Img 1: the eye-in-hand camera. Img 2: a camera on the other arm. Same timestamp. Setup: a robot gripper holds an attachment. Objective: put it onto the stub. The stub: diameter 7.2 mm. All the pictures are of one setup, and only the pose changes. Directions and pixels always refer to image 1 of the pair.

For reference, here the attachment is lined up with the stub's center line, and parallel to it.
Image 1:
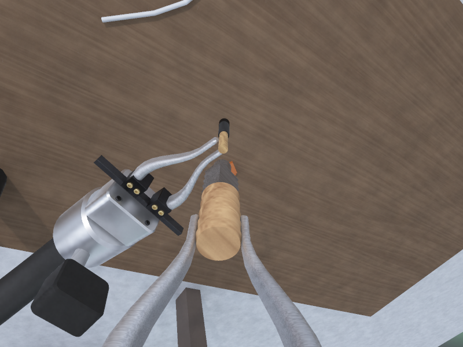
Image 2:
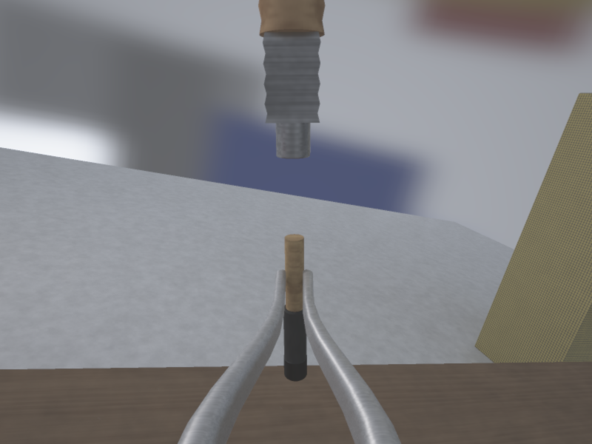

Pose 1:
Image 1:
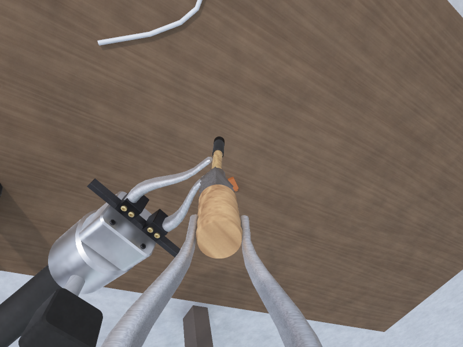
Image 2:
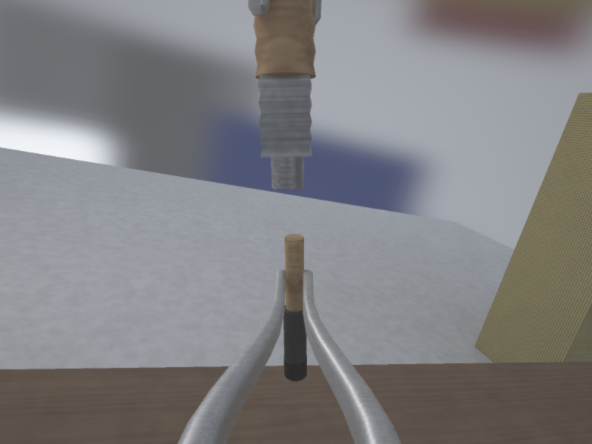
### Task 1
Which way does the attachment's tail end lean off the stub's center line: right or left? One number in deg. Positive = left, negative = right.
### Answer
-3.0
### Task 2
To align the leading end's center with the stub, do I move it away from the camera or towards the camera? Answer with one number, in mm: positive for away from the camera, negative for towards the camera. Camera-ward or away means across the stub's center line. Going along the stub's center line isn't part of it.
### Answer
4
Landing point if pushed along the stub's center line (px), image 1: (217, 164)
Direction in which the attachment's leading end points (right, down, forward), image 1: [-0.07, -0.36, 0.93]

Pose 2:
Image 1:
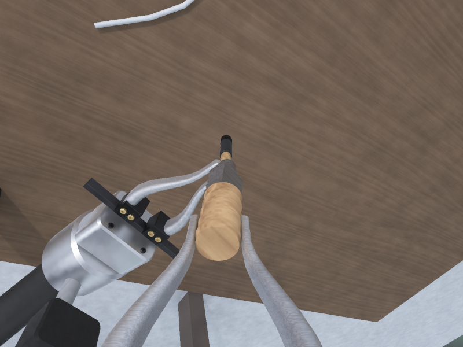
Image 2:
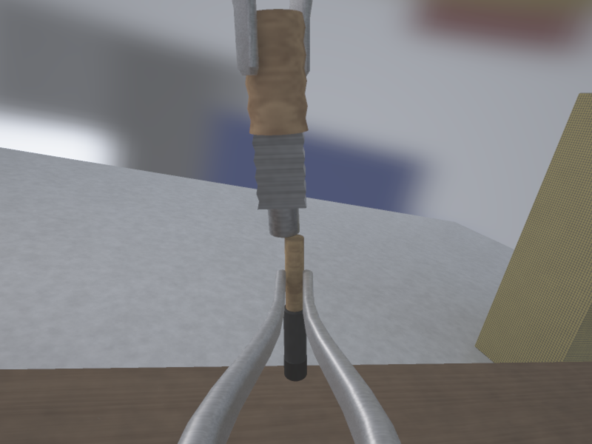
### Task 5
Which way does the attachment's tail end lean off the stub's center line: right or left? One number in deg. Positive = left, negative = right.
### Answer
2.9
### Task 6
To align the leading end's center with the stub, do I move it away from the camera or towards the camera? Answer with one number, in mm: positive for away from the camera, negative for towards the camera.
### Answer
6
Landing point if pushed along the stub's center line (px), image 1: (227, 166)
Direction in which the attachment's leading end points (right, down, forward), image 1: [0.04, -0.47, 0.88]

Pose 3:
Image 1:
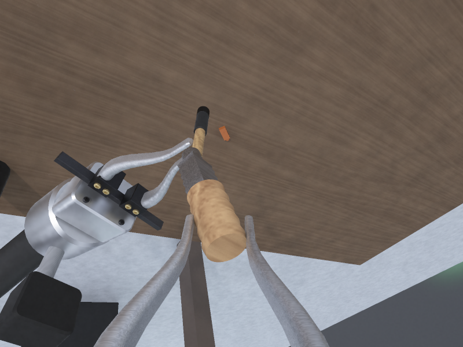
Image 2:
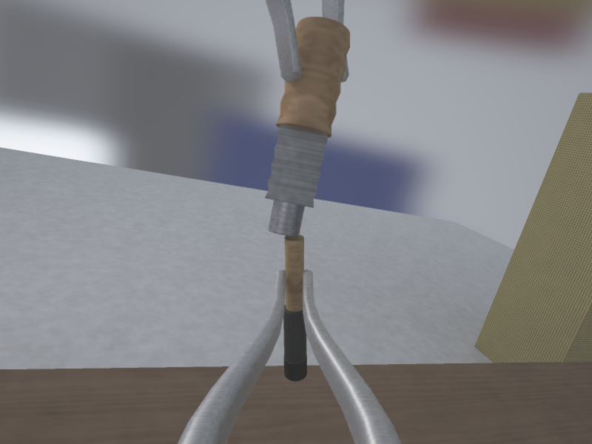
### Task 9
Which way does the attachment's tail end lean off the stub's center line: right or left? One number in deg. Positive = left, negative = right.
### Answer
-17.9
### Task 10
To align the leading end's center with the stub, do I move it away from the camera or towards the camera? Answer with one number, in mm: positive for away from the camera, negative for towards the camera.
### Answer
2
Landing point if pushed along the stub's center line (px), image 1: (191, 153)
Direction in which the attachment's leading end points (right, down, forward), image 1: [-0.32, -0.60, 0.74]
